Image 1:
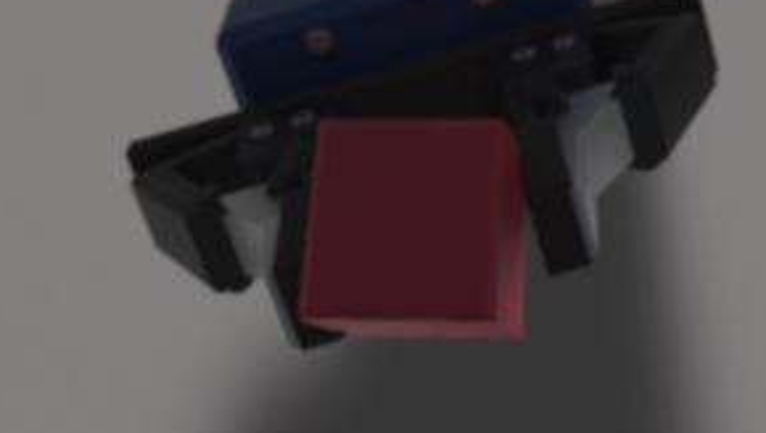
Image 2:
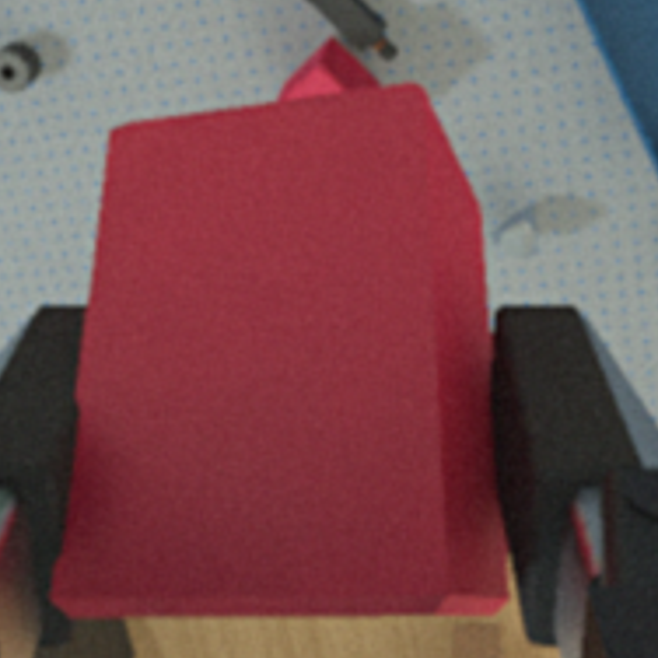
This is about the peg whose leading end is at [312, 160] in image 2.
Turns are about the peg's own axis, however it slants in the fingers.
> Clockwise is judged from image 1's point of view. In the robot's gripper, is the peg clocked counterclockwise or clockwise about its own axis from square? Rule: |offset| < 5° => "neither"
Clockwise
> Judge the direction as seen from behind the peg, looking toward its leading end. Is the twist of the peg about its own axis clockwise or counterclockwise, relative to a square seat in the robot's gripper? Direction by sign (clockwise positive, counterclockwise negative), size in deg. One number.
-16
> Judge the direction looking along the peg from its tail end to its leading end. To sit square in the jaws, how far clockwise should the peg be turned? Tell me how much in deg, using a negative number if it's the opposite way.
16
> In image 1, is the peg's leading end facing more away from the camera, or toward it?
Toward
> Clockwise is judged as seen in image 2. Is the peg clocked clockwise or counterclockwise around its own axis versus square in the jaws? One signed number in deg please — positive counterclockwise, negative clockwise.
16
